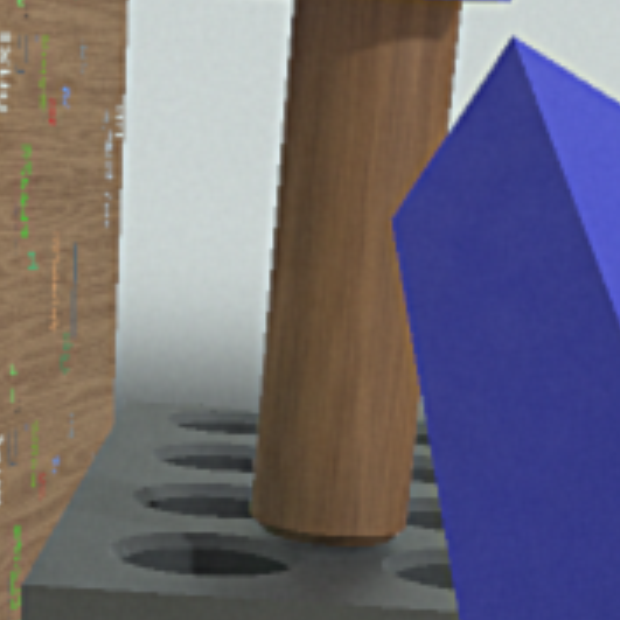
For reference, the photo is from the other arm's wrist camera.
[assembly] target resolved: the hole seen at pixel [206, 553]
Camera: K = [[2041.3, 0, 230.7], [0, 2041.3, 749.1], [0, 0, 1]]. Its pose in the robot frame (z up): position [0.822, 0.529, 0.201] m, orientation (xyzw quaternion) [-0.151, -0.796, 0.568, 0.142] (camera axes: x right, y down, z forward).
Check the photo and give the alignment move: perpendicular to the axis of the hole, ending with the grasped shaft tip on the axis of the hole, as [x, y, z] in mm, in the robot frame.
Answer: [21.8, 3.8, 0.0]

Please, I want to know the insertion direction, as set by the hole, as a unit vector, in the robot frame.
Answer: [0.00, 0.00, -1.00]

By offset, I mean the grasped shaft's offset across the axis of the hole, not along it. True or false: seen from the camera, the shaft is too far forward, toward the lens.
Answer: False

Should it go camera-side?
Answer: Yes.

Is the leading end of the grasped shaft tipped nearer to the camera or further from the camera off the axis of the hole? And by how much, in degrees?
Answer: 0 deg

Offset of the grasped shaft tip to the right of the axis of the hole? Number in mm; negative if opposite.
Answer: 18

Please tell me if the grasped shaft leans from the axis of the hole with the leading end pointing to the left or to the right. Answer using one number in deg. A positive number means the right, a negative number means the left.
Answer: -1

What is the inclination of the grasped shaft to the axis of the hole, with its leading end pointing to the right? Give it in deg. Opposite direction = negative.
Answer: -1

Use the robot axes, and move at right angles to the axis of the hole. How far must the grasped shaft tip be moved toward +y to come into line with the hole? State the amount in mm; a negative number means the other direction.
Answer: 4

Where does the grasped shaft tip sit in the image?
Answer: [327, 531]

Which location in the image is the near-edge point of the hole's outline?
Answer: [202, 572]

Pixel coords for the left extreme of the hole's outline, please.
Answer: [122, 548]

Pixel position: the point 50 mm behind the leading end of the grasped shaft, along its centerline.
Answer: [358, 197]

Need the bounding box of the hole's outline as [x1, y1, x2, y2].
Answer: [122, 534, 289, 573]

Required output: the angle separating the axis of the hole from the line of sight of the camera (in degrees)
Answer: 77 deg

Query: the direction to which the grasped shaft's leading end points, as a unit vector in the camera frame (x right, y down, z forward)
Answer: [-0.08, 0.95, 0.31]

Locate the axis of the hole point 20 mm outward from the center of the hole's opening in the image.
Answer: [213, 418]

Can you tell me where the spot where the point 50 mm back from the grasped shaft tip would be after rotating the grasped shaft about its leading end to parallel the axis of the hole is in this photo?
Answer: [350, 196]

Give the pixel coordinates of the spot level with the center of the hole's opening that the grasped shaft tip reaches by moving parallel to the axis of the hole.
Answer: [326, 542]
